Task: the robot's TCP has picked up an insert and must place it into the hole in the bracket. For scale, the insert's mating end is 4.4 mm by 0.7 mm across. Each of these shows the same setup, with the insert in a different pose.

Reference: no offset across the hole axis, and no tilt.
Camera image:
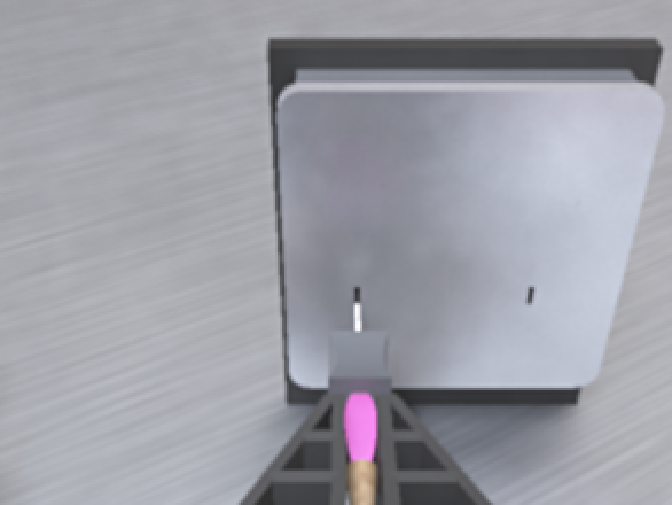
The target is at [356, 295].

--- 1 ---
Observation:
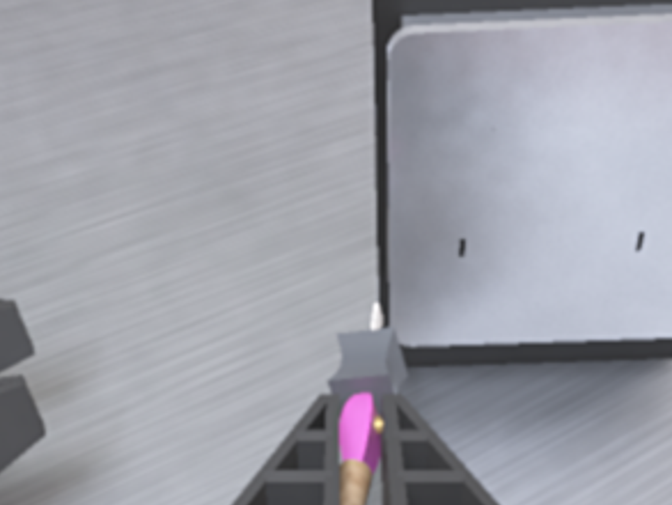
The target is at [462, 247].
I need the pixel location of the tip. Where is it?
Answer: [378, 310]

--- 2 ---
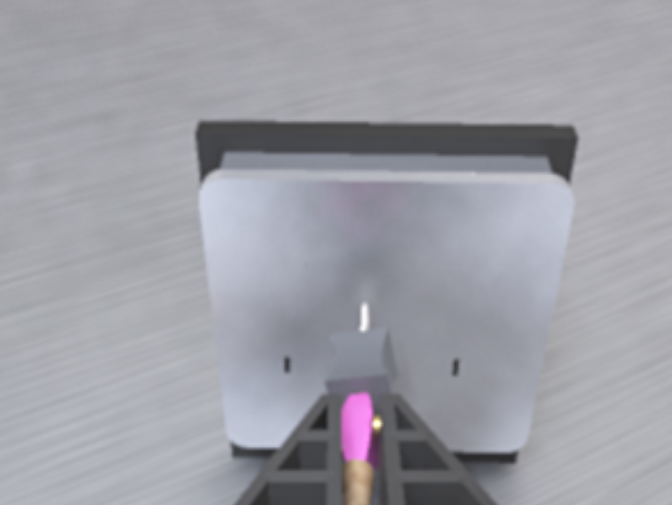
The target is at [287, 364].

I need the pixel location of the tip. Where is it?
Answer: [366, 311]

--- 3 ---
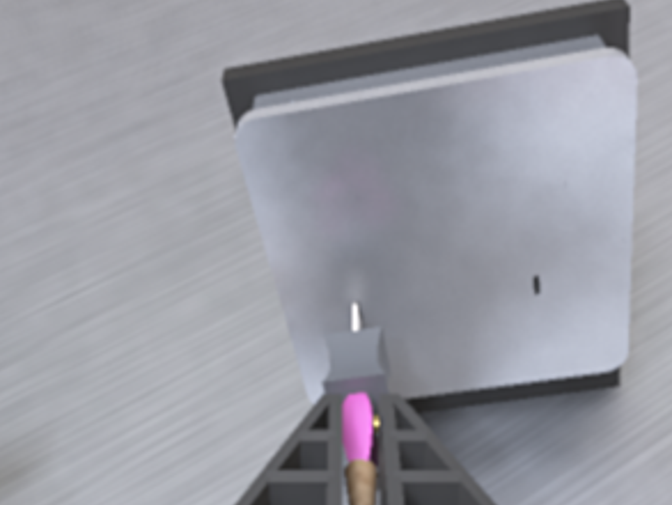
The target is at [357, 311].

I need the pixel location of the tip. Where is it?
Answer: [356, 311]
